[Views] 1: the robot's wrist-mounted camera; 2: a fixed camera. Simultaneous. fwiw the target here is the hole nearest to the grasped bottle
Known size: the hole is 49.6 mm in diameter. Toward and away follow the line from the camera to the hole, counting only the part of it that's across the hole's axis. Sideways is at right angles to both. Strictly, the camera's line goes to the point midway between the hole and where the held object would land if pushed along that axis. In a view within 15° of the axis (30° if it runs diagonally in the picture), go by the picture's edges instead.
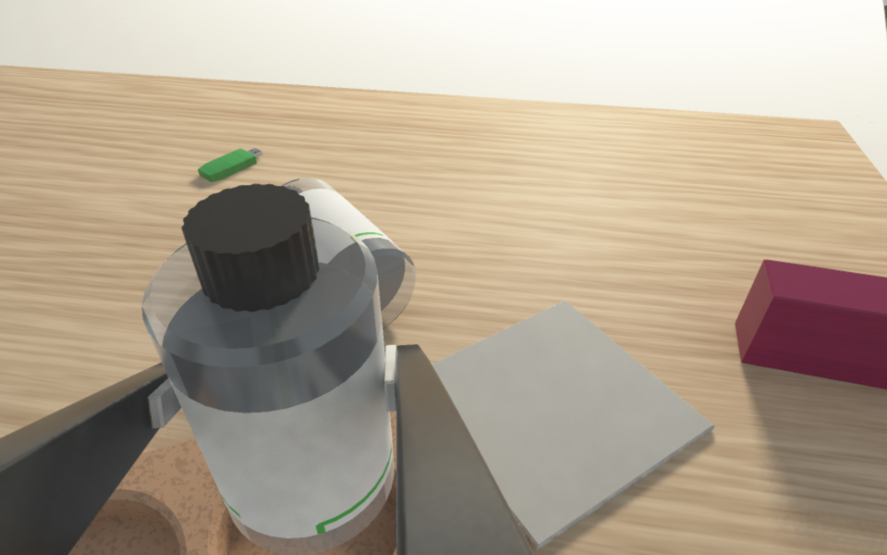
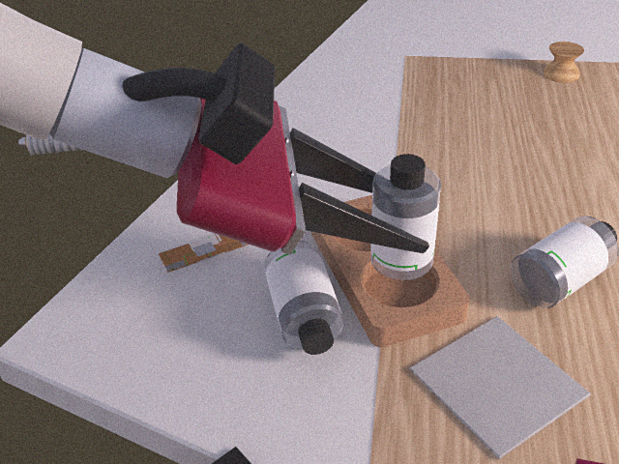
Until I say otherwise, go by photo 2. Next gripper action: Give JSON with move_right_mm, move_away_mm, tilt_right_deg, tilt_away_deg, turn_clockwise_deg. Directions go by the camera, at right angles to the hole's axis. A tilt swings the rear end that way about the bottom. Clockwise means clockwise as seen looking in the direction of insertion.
{"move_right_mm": -0.4, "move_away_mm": 3.4, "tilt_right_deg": 0, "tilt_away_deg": 0, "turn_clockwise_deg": 0}
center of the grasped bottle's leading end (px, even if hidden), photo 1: (312, 477)
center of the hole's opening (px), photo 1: (310, 517)
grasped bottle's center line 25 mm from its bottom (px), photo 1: (297, 415)
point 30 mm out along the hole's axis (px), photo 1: (292, 454)
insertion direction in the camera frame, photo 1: [0.00, 0.76, 0.65]
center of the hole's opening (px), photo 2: (399, 278)
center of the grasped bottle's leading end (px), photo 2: (401, 260)
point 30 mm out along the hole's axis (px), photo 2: (401, 246)
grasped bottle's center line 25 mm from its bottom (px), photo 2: (403, 231)
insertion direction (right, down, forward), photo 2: [0.04, 0.76, 0.65]
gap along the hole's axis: 20.1 mm
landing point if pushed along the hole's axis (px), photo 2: (400, 282)
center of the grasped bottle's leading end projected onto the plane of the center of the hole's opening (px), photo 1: (322, 517)
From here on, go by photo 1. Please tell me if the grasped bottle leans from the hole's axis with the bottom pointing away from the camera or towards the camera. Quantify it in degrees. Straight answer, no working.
0°
